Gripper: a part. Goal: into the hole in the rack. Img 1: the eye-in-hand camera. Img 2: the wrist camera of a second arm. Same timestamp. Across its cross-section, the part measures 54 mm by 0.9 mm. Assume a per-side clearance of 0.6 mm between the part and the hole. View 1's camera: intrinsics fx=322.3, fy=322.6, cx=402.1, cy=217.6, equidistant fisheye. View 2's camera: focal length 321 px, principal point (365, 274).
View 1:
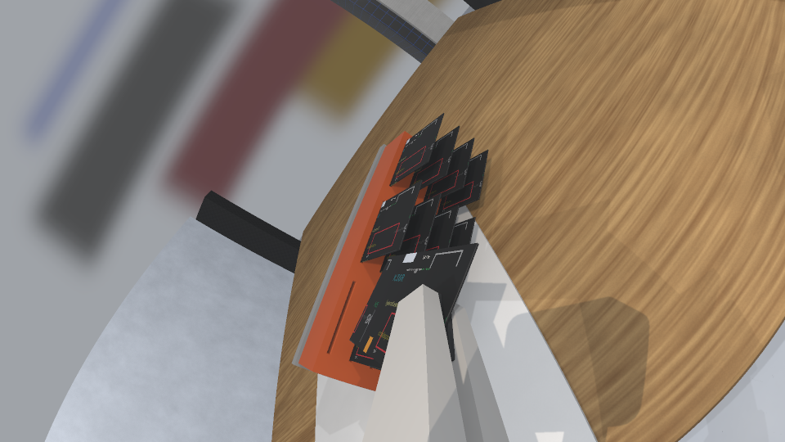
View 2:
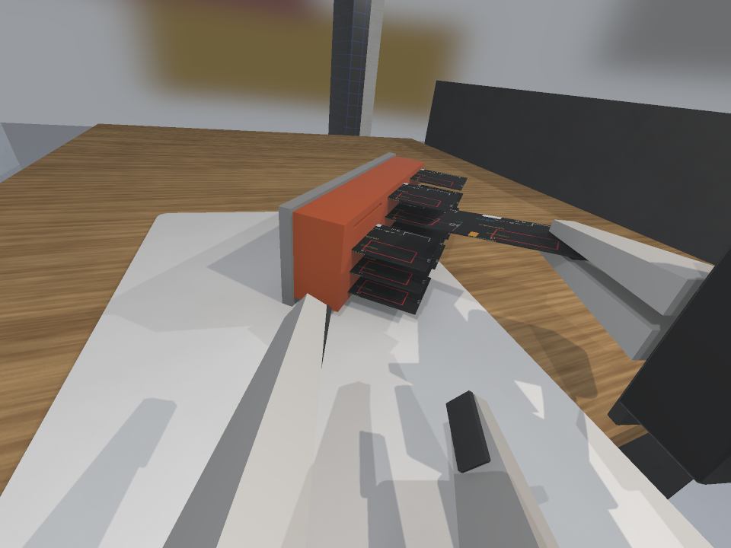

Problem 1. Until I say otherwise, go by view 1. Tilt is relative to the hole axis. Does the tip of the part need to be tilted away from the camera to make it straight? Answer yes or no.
no
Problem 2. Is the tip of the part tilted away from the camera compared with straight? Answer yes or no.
yes
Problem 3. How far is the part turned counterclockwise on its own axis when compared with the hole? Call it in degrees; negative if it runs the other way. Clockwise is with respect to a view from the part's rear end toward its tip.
-3.3
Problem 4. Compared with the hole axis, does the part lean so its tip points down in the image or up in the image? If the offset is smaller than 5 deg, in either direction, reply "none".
Up
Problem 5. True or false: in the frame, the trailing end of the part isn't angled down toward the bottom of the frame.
False
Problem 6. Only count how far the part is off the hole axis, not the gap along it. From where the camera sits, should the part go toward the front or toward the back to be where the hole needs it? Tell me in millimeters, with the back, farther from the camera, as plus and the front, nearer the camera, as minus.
+1.7 mm
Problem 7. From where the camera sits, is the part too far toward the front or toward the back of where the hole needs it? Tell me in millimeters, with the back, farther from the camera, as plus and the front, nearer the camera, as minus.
-1.7 mm
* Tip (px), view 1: (370, 298)
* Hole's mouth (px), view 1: (341, 317)
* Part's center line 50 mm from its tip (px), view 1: (405, 306)
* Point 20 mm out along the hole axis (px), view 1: (353, 317)
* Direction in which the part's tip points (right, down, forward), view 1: [-0.39, 0.16, 0.90]
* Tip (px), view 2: (438, 217)
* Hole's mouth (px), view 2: (369, 214)
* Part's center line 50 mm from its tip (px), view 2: (514, 231)
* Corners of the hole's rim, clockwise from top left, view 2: (354, 225), (381, 202), (381, 205), (354, 228)
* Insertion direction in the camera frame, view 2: [-0.92, -0.28, 0.26]
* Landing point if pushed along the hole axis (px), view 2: (374, 202)
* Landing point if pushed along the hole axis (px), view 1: (339, 300)
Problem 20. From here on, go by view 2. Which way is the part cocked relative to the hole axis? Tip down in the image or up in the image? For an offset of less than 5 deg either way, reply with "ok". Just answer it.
ok
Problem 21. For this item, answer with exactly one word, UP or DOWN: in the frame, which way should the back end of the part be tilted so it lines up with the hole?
DOWN
